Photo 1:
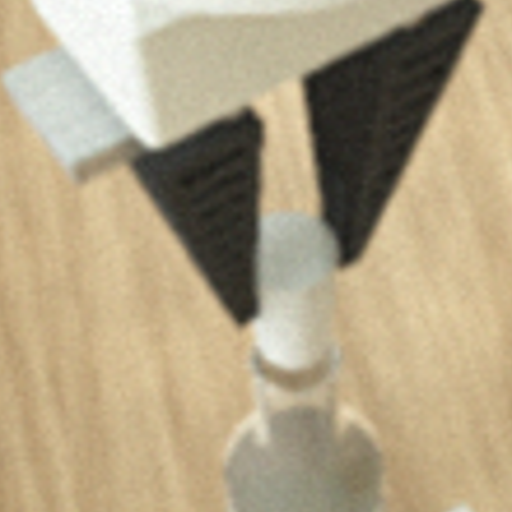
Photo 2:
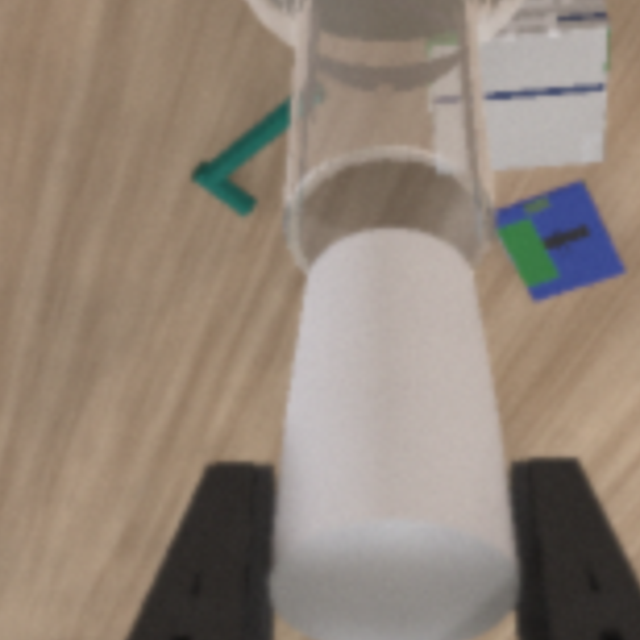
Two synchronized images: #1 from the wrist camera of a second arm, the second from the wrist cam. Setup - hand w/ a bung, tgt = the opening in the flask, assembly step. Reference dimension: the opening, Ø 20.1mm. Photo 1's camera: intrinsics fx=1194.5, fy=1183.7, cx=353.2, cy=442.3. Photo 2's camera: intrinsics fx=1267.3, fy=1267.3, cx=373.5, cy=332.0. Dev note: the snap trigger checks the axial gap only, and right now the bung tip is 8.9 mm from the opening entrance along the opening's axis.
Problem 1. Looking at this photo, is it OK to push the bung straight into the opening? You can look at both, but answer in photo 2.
Yes. It's lined up and straight, so push it straight in.
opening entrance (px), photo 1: x=295, y=356
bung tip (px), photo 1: x=294, y=337
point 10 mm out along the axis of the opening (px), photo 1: x=294, y=335
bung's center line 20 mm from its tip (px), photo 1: x=290, y=291
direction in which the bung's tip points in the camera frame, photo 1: [0.00, 0.45, 0.89]
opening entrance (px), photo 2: x=389, y=231
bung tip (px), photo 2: x=390, y=290
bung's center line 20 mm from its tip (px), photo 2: x=392, y=444
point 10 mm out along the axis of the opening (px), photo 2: x=390, y=298
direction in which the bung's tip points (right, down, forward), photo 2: [0.00, -0.73, 0.68]
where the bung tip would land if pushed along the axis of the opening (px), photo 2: x=389, y=232
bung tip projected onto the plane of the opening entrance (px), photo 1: x=295, y=356
